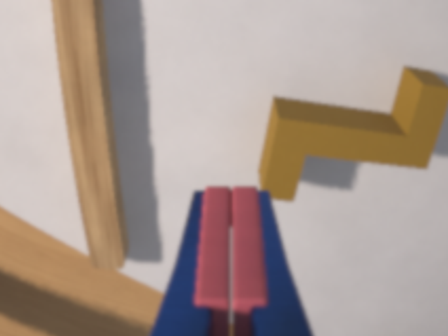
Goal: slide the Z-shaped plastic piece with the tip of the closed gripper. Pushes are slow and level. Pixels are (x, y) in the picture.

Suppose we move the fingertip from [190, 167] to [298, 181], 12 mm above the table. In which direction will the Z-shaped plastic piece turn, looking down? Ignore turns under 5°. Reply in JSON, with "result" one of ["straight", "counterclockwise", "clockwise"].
{"result": "counterclockwise"}
